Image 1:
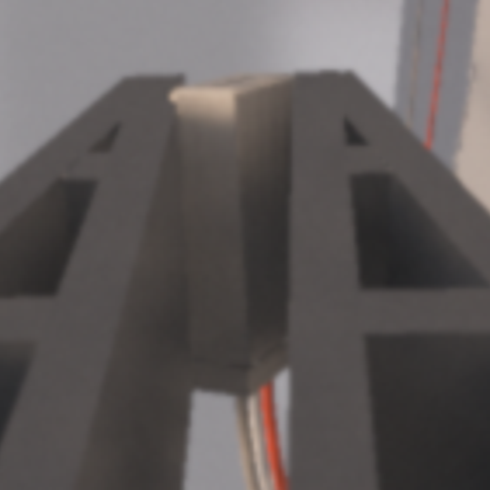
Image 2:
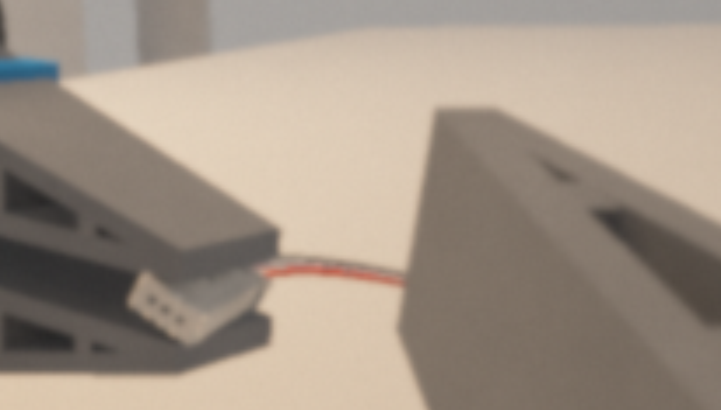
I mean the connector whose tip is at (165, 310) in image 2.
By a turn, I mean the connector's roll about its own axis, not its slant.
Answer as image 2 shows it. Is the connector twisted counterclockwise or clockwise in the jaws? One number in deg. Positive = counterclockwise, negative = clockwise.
-25
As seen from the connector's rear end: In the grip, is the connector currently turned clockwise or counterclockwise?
Counterclockwise
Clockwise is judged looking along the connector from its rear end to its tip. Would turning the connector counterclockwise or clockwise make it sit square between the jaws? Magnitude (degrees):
Clockwise, 25 degrees
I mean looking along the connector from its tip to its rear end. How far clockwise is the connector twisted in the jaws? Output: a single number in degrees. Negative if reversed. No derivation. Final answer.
25
